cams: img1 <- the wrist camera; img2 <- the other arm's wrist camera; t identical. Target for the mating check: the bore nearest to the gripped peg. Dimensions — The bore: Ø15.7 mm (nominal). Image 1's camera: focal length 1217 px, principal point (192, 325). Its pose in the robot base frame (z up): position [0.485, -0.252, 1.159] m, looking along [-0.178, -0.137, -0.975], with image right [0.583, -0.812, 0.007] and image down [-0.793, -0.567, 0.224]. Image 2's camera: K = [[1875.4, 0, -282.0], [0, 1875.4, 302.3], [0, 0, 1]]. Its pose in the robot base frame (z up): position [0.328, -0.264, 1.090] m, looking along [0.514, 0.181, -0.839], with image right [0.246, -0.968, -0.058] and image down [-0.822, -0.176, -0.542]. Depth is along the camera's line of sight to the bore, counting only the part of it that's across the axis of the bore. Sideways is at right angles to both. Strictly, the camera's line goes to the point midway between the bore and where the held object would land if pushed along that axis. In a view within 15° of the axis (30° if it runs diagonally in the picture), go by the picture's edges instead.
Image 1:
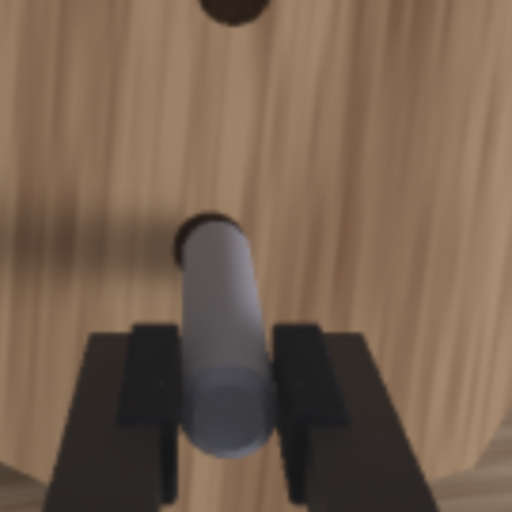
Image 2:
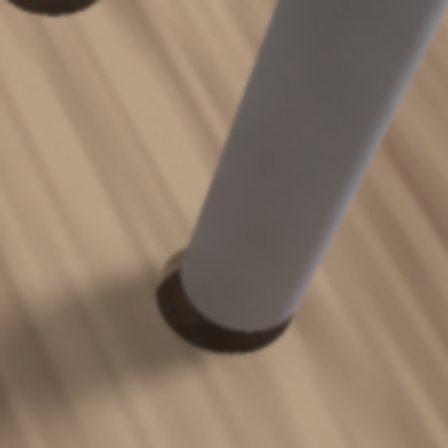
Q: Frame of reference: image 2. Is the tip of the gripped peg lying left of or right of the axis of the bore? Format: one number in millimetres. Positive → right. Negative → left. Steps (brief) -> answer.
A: Tip at (239, 285), bore at (224, 296)
Gap along the axis ≈ 1.8 mm
Pushed straight in, it lands at (236, 294)
Its miss has a component of 10.6 px right
Scale that way ≈ 9.0 px/mm
Offset = 10.6 / 9.0 = 1.2 mm
=> 1.2
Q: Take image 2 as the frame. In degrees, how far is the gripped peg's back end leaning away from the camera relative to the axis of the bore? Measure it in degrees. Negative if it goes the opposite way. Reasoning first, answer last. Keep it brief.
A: If it were straight, the gripped peg would be seen about 35° from end-on
It's seen about 32° from end-on
Its back end leans 35 - 32 = 3° toward the camera, so its tip points away from the camera
=> -3
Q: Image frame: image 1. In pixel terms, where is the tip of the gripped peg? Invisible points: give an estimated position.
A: (216, 252)
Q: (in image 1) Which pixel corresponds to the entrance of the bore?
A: (210, 249)
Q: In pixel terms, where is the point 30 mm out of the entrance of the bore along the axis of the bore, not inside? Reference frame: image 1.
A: (213, 275)
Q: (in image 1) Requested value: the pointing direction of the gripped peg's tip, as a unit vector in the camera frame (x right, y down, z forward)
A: [0.00, -0.30, 0.95]
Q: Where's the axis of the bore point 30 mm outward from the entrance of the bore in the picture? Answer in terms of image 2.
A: (274, 135)
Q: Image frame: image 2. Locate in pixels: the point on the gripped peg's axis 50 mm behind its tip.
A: (353, 18)
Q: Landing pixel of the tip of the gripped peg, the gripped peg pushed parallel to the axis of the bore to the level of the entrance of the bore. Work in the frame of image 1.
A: (216, 250)
